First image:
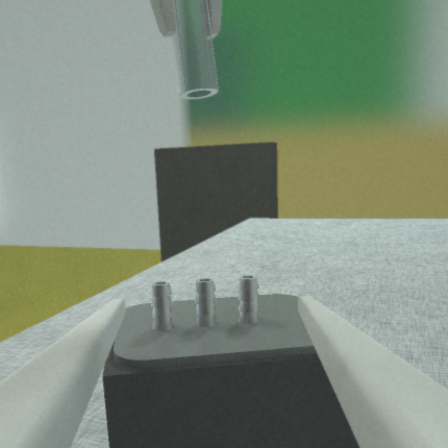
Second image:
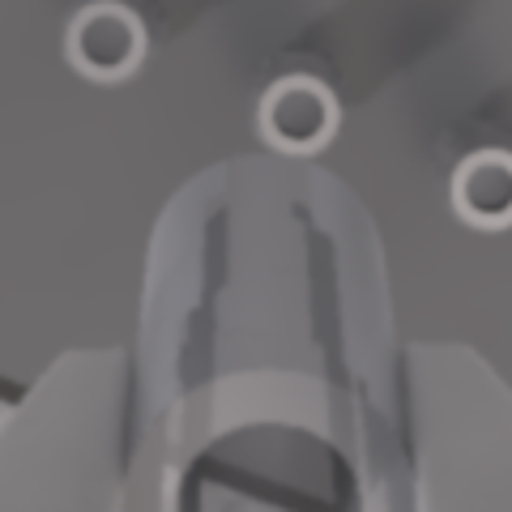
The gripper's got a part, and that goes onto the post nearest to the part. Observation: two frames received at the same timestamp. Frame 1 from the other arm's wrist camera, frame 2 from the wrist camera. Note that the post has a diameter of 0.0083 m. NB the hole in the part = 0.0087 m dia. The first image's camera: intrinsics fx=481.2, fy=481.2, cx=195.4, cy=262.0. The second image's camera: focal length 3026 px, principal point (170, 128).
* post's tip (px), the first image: (204, 280)
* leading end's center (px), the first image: (199, 93)
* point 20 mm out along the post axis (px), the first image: (202, 227)
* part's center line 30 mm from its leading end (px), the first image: (187, 6)
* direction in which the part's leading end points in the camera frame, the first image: [0.13, 0.99, 0.09]
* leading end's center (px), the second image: (265, 265)
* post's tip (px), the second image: (298, 114)
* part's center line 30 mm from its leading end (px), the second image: (268, 448)
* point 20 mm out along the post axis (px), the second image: (298, 143)
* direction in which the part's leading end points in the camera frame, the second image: [0.03, -0.26, 0.97]
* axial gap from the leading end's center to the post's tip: 67.4 mm
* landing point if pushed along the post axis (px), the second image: (275, 134)
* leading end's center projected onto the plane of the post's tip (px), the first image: (207, 278)
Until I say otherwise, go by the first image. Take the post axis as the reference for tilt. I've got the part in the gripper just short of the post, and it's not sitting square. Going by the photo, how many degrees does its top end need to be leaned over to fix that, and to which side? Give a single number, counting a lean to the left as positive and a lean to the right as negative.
-5°
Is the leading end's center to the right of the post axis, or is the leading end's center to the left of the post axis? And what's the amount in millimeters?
right, 0.9 mm
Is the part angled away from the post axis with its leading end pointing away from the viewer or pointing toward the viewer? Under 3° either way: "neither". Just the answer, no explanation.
toward
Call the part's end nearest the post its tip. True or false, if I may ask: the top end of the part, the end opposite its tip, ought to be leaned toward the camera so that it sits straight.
True
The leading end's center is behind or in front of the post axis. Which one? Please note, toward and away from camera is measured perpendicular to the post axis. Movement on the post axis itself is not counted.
behind
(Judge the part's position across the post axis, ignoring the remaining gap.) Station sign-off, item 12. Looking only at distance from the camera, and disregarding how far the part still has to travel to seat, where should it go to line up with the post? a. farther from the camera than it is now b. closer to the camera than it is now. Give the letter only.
b
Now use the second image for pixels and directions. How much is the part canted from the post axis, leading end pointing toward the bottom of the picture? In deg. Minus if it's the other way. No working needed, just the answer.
-8
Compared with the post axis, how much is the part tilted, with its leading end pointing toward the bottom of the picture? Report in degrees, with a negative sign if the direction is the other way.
-8
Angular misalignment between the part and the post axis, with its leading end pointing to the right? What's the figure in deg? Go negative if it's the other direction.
-1
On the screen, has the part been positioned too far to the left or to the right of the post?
It has been positioned too far to the left.
